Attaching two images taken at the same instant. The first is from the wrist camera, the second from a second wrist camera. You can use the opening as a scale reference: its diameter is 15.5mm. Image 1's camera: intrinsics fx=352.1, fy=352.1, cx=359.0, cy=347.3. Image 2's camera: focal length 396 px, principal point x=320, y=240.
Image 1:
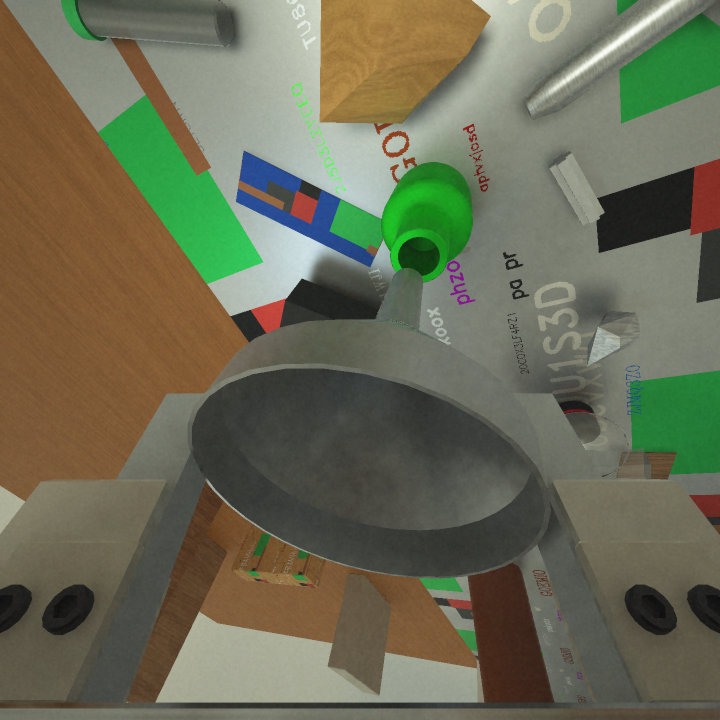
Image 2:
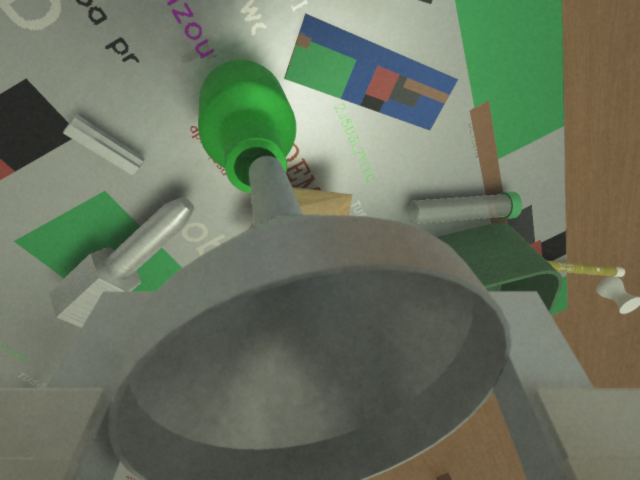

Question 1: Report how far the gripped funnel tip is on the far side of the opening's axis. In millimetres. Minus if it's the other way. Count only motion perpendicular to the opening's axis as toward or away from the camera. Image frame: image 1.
4.6
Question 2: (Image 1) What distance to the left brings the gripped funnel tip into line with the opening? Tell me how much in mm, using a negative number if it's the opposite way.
-1.8
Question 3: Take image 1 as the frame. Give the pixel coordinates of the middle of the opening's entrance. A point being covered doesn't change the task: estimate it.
x=418, y=257
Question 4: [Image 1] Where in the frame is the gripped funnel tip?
x=407, y=282
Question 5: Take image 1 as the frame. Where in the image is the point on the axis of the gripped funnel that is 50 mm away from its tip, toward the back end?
x=383, y=377
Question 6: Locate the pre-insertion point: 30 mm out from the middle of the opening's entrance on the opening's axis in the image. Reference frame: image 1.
x=409, y=297
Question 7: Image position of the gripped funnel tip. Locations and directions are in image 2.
x=266, y=172
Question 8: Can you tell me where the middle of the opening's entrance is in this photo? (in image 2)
x=256, y=167
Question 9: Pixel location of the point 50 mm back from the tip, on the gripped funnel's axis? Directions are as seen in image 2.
x=293, y=278
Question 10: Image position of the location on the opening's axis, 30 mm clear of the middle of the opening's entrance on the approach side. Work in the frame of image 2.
x=266, y=215
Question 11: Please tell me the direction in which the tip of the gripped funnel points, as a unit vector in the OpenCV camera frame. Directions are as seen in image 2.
[-0.22, -0.60, 0.77]
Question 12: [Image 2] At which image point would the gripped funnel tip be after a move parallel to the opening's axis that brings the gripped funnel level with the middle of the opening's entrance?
x=262, y=155
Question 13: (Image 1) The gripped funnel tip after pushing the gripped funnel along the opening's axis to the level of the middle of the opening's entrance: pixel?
x=411, y=267
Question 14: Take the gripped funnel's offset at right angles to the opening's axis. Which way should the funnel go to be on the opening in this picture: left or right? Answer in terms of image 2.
left
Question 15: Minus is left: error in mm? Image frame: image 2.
2.8 mm
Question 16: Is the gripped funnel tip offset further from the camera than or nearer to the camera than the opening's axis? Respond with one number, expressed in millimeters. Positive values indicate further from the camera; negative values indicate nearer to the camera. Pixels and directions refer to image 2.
-4.1
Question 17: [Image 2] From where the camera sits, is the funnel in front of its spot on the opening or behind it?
in front
